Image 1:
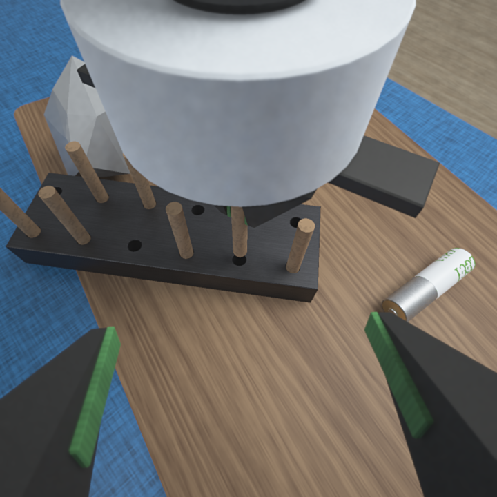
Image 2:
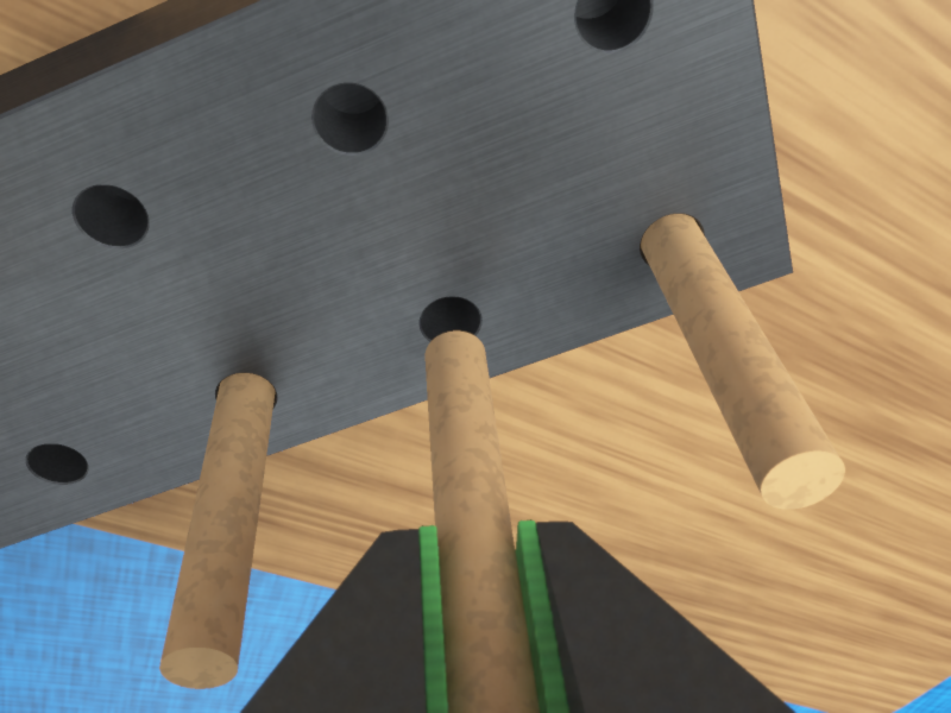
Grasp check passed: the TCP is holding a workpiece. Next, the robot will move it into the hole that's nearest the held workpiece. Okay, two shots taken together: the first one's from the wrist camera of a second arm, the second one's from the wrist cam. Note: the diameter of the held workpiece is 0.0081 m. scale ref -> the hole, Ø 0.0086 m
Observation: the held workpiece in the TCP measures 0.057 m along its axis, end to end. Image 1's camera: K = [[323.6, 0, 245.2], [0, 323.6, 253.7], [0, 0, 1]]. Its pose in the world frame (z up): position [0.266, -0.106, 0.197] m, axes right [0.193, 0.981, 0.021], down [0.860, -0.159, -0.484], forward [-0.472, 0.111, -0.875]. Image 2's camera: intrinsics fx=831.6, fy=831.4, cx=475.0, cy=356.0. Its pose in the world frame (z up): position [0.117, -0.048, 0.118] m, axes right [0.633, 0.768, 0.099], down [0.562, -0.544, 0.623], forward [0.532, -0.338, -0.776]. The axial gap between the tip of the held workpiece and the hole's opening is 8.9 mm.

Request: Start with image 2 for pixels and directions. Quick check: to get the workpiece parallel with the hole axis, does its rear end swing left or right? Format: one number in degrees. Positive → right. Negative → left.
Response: 0.8
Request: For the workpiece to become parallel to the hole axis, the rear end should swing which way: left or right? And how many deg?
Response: Right, 0.8 degrees
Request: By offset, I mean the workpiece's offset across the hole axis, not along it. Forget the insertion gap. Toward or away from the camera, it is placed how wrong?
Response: Too much toward the camera
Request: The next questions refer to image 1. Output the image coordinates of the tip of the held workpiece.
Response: (240, 250)
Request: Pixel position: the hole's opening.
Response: (239, 259)
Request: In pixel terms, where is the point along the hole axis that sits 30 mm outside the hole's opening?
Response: (239, 232)
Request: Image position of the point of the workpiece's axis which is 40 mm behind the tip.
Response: (239, 209)
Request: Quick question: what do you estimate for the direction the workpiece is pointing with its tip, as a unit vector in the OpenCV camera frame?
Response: [-0.01, 0.49, 0.87]
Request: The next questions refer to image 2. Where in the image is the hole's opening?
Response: (450, 322)
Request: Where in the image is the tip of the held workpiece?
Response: (455, 355)
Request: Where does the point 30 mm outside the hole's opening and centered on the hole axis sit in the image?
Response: (470, 476)
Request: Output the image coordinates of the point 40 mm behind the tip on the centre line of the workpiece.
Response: (482, 612)
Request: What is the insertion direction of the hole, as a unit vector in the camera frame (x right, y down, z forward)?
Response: [-0.10, -0.62, 0.78]
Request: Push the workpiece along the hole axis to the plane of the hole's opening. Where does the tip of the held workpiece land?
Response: (450, 316)
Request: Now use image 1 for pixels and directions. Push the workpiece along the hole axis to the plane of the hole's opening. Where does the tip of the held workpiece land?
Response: (240, 258)
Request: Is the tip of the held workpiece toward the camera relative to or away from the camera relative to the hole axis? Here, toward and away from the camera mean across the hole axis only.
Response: Away
